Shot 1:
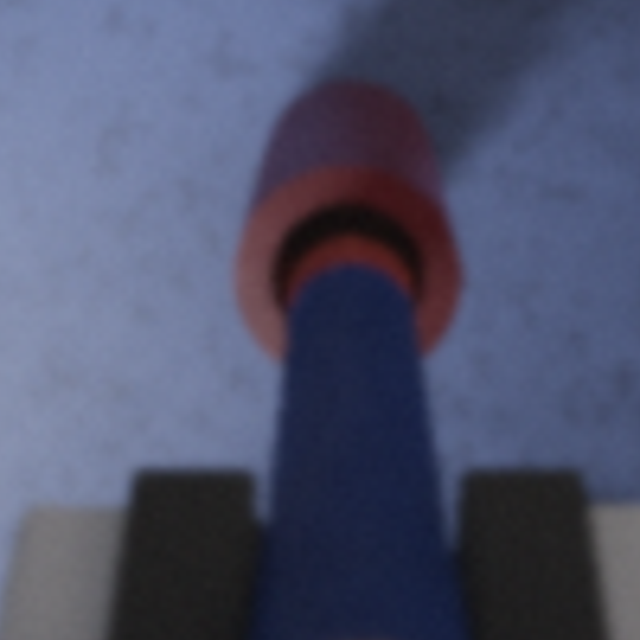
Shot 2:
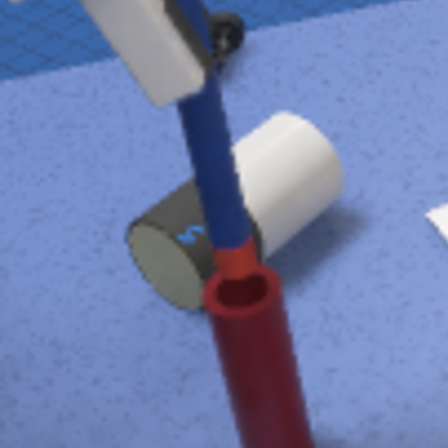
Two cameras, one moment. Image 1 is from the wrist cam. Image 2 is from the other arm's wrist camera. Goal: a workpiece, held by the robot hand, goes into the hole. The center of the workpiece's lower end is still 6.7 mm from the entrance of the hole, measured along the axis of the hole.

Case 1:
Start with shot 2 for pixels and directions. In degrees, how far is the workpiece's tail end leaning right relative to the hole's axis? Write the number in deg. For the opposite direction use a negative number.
0

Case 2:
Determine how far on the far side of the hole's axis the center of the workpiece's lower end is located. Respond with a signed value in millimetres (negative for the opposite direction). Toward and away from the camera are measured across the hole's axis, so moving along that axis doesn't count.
-0.2
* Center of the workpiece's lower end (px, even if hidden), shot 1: (350, 294)
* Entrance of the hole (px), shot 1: (348, 277)
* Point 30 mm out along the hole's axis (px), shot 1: (347, 377)
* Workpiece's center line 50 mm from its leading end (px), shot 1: (355, 509)
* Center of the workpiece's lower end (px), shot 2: (237, 268)
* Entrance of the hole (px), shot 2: (242, 289)
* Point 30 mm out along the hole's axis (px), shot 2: (218, 188)
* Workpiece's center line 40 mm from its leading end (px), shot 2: (205, 126)
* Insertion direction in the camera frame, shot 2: [0.08, 0.77, 0.63]
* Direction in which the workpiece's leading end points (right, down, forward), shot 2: [0.08, 0.77, 0.63]
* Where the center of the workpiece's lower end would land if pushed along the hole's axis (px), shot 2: (242, 290)
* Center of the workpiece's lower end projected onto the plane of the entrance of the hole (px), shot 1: (350, 275)
